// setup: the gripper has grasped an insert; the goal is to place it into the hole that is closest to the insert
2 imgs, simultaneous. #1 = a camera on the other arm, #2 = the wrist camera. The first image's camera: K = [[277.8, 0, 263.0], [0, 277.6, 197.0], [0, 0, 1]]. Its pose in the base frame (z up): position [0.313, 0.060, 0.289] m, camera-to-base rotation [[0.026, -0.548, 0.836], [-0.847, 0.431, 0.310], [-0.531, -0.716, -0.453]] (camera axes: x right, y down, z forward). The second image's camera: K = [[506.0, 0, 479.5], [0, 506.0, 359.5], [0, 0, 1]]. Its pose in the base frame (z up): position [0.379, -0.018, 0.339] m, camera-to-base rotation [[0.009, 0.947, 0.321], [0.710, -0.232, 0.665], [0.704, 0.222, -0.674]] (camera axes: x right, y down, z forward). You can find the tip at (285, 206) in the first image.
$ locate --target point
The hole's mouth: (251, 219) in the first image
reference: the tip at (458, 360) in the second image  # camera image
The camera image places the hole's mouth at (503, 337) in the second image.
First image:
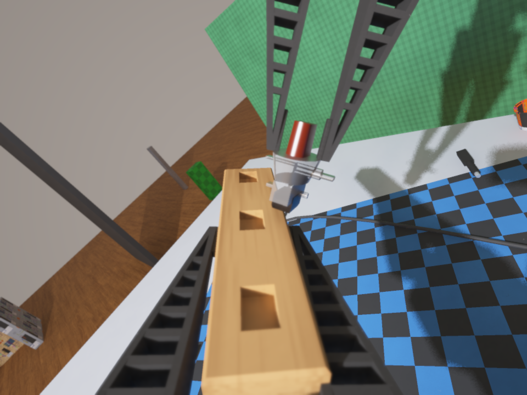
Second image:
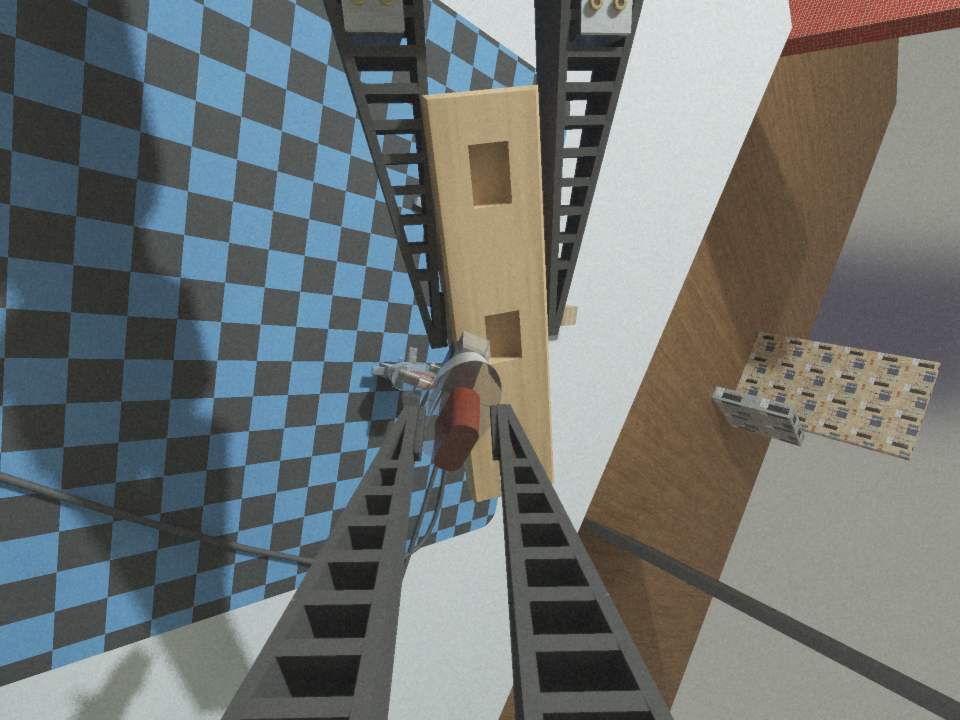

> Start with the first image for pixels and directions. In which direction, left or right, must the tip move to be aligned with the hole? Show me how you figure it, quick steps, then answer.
Tip at (285, 206), hole at (251, 219)
Gap along the axis ≈ 4.5 mm
Pushed straight in, it lands at (285, 213)
Its miss has a component of 33.3 px right
Scale that way ≈ 1.81 px/mm
Offset = 33.3 / 1.81 = 18.4 mm
=> Left
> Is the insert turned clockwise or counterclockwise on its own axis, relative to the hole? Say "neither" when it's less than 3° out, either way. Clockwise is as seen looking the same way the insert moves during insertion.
Clockwise
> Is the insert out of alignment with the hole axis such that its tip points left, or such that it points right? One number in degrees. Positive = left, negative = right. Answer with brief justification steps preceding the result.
Tip at (285, 206)
30 mm back along its center line: (298, 154)
If it were straight, that would be at (286, 155)
The difference has a component of 12.5 px right
At about 1.96 px/mm, that's 12.5 / 1.96 = 6.4 mm
Its back end leans asin(6.4 / 30) = 12° that way, so its tip points left
=> 12
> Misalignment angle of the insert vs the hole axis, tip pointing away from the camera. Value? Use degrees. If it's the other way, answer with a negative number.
-10
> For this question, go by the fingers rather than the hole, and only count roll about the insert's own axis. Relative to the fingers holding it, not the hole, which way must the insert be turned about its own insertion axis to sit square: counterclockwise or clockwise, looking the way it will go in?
Counterclockwise
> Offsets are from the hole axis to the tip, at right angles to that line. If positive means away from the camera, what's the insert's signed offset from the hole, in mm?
+5.7 mm
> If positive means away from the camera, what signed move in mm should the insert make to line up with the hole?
-5.7 mm
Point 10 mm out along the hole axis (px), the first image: (251, 203)
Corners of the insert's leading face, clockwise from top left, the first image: (272, 207), (281, 201), (297, 206), (289, 213)
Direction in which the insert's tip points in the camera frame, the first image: [-0.20, 0.93, 0.31]
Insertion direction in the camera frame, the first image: [0.01, 0.88, 0.47]
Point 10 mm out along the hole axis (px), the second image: (511, 347)
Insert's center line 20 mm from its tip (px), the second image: (457, 393)
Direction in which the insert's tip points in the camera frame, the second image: [-0.02, -0.55, 0.84]
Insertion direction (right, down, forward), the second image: [-0.23, -0.39, 0.89]
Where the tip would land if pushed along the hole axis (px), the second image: (456, 356)
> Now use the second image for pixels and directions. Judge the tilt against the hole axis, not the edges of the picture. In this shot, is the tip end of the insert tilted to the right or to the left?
It's tilted to the right.
